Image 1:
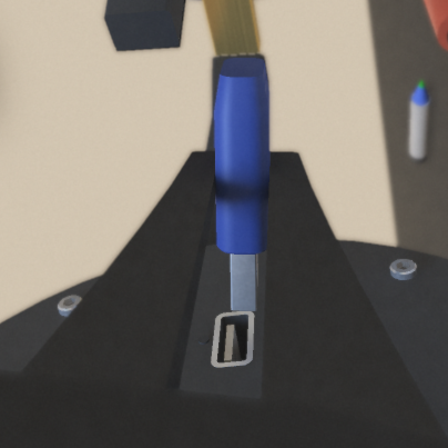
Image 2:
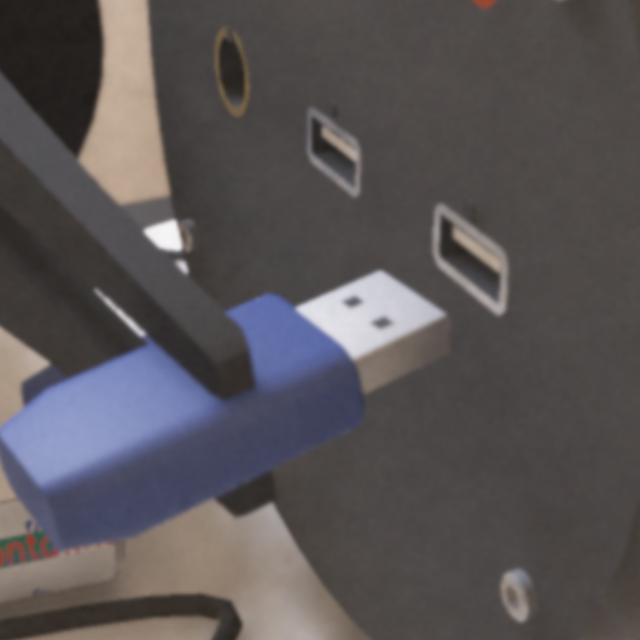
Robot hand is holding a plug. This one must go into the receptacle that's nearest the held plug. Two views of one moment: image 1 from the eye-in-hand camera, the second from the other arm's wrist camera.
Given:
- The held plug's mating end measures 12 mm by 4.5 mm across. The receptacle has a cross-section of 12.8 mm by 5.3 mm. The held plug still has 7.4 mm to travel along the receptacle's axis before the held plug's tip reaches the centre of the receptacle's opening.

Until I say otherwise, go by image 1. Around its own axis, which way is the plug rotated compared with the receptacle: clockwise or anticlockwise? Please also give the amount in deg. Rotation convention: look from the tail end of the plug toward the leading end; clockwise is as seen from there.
0°
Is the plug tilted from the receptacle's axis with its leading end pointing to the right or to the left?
Left
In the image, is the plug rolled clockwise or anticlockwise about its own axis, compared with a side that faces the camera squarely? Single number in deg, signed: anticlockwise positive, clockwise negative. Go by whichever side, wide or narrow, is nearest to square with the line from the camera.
-3
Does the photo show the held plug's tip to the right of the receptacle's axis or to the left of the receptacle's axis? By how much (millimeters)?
Right, 3.7 mm
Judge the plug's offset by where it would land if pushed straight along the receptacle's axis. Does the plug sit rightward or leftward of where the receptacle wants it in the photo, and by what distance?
Rightward, 3.7 mm
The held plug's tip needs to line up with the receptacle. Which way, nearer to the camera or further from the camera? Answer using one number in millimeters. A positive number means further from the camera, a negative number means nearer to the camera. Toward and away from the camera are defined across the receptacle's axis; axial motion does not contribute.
-1.7
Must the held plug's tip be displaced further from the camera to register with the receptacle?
No
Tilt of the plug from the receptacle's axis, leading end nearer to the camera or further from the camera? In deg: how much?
Nearer, 5°
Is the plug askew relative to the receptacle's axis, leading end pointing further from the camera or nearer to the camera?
Nearer
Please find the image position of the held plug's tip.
[245, 294]
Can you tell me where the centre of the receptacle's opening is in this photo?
[233, 337]
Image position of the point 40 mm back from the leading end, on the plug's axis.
[242, 78]
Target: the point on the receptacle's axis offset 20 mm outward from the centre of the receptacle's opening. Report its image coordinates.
[214, 243]
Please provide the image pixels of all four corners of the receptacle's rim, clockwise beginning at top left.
[221, 316], [248, 314], [246, 360], [216, 363]
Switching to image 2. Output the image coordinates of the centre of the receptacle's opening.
[469, 257]
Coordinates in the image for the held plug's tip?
[416, 309]
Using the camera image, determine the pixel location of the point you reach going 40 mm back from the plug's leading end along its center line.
[48, 480]
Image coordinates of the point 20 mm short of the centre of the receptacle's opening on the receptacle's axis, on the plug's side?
[292, 295]
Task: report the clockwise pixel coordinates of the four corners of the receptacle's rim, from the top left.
[440, 211], [502, 259], [499, 306], [438, 256]
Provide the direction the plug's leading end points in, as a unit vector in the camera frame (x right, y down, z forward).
[0.81, -0.33, 0.48]
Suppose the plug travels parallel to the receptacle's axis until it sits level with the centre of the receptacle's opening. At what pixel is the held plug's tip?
[479, 295]
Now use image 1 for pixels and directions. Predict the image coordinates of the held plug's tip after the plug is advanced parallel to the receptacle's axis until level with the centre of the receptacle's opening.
[251, 327]
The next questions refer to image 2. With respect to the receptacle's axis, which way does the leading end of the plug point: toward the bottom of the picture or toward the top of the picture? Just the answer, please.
Up
